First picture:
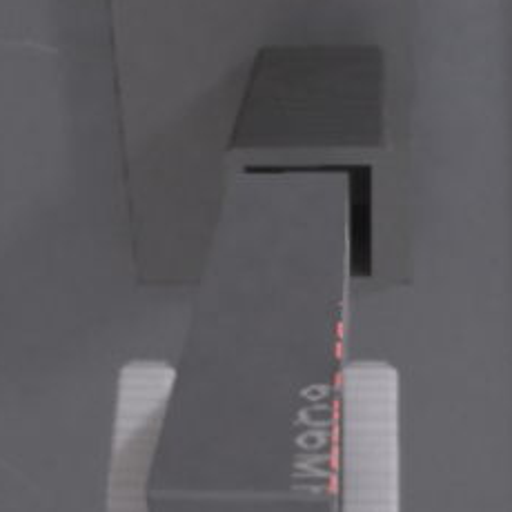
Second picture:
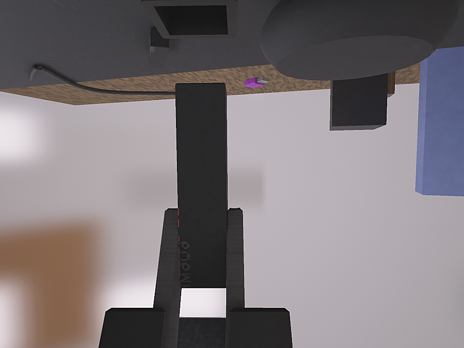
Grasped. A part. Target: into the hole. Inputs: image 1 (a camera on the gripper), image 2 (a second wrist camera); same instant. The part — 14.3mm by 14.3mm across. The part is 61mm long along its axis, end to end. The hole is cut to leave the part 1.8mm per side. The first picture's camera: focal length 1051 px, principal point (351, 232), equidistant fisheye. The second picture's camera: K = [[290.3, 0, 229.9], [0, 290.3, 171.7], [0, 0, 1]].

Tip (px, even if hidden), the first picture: (292, 223)
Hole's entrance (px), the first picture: (309, 222)
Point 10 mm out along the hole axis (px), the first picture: (306, 255)
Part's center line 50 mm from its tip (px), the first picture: (256, 477)
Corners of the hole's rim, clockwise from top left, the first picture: (243, 166), (371, 164), (372, 277), (251, 277)
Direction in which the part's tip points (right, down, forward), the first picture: [0.01, -0.44, 0.90]
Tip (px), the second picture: (202, 87)
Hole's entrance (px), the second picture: (194, 21)
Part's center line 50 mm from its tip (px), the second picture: (205, 246)
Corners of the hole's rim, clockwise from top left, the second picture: (153, 6), (226, 5), (228, 34), (169, 35)
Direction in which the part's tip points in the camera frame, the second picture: [-0.01, -1.00, -0.08]
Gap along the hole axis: 16.3 mm
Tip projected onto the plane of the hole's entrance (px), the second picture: (202, 33)
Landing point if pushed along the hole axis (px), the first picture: (299, 172)

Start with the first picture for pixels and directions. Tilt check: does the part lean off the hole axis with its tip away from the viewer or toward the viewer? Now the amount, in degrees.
0°

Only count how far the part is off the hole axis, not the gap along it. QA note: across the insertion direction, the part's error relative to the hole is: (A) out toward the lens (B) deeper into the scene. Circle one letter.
A

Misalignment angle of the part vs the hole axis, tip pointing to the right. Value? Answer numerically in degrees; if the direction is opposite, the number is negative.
0

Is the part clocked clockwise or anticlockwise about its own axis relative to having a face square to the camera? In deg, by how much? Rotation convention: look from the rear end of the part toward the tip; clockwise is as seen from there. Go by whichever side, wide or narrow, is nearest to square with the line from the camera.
Anticlockwise, 10°
